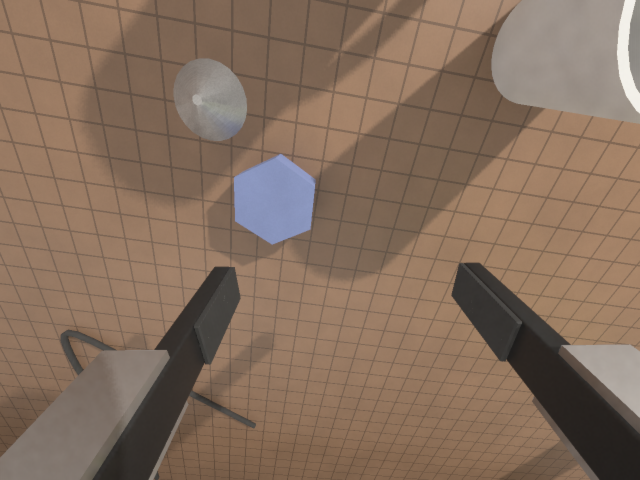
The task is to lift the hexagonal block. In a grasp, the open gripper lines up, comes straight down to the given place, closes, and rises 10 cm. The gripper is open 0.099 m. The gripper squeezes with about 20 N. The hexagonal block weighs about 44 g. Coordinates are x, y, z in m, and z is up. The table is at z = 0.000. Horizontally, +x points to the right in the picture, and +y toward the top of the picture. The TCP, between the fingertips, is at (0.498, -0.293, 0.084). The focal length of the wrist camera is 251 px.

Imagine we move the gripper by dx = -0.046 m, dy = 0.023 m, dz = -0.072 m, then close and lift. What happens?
It's held firmly, and lifts cleanly.

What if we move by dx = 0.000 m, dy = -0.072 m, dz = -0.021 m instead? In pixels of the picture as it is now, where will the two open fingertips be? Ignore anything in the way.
(262, 355) and (413, 353)

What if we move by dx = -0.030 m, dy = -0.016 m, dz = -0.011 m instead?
(192, 296) and (380, 293)
